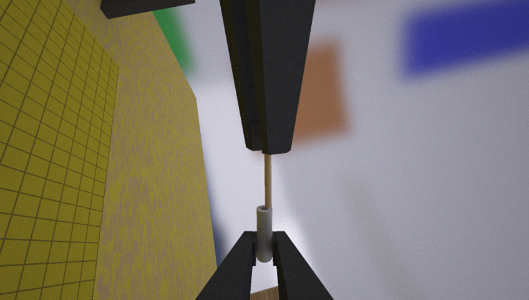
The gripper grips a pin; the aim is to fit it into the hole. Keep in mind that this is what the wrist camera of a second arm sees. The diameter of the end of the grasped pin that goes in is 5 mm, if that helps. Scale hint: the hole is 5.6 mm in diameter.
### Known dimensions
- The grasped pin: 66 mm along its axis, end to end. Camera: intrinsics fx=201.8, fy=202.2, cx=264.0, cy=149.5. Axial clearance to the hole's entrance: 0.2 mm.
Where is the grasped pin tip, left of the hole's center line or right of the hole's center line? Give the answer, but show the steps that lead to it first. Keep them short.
Tip at (268, 206), hole at (264, 208)
Gap along the axis ≈ 0.2 mm
Pushed straight in, it lands at (268, 206)
Its miss has a component of 3.9 px right
Scale that way ≈ 1.4 px/mm
Offset = 3.9 / 1.4 = 2.8 mm
Final answer: Right
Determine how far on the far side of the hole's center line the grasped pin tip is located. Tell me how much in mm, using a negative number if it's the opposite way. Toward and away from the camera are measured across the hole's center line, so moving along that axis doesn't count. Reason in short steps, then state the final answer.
Tip at (268, 206), hole at (264, 208)
Gap along the axis ≈ 0.2 mm
Pushed straight in, it lands at (268, 206)
Its miss has a component of 2.0 px away from the camera
Scale that way ≈ 0.62 px/mm
Offset = 2.0 / 0.62 = 3.2 mm
Final answer: 3.2
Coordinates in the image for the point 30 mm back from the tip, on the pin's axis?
(267, 165)
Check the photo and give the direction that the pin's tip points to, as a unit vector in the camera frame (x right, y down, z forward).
[0.01, 0.99, 0.14]
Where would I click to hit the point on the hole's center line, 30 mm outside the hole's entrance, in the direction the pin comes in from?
(264, 166)
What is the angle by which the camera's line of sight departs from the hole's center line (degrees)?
65°
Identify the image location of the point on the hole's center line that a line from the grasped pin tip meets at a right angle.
(264, 208)
